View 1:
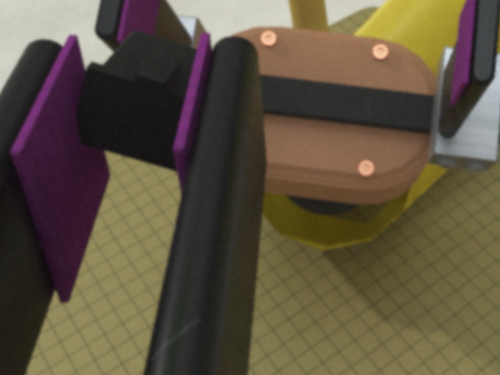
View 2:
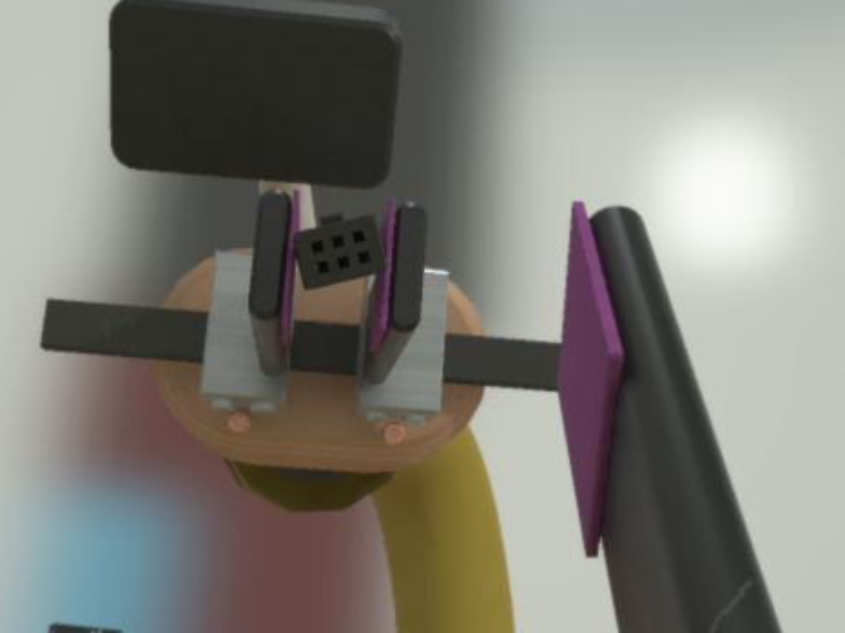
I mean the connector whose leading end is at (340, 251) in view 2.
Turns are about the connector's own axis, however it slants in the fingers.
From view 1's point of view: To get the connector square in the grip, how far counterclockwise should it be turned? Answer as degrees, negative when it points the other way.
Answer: 19
